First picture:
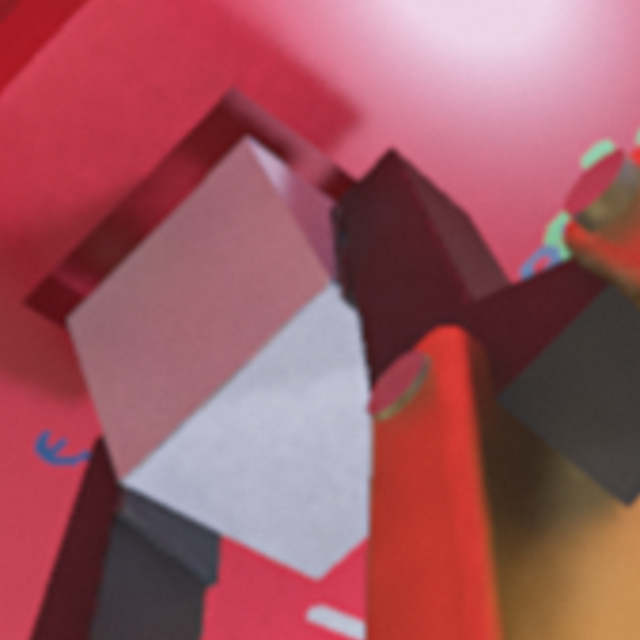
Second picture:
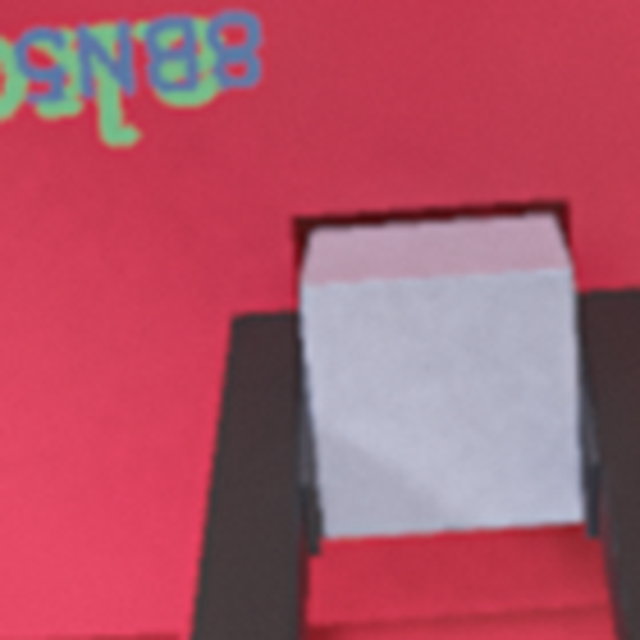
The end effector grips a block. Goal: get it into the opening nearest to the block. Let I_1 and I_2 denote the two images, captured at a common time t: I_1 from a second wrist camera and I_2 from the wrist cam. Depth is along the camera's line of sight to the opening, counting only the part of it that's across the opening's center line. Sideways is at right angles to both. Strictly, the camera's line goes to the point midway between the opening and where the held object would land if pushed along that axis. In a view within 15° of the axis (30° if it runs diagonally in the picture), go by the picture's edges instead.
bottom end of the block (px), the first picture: (245, 290)
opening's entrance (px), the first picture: (231, 268)
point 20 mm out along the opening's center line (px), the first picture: (301, 401)
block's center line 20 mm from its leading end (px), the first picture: (312, 421)
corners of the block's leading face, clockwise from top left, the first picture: (245, 136), (413, 259), (245, 423), (67, 318)
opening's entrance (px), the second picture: (438, 342)
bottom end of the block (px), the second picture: (440, 338)
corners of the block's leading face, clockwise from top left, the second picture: (313, 231), (552, 216), (562, 441), (332, 456)
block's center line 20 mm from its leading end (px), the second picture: (444, 397)
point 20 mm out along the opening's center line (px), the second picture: (442, 393)
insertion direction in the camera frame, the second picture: [-0.07, -0.24, 0.97]
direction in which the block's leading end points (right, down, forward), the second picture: [-0.07, -0.28, 0.96]
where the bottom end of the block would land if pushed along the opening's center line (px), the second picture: (439, 332)
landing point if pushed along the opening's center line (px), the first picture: (237, 275)

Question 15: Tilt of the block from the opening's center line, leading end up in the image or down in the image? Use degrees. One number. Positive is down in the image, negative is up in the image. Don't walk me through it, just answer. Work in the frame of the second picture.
-2

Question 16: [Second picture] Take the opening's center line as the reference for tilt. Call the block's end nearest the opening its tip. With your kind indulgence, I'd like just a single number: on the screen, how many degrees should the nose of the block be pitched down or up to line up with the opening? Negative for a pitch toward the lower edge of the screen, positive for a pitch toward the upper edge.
-2°

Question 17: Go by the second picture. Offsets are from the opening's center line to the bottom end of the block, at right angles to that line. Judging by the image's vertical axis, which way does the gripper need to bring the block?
Down

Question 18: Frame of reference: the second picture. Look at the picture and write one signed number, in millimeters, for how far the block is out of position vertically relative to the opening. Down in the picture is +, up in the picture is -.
-1.1 mm

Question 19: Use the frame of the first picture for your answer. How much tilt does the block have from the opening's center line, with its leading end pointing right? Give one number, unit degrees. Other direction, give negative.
+1

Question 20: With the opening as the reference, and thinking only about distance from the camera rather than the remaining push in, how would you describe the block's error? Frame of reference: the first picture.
Further from the camera than the target

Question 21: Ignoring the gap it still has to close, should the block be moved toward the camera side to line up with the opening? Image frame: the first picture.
Yes
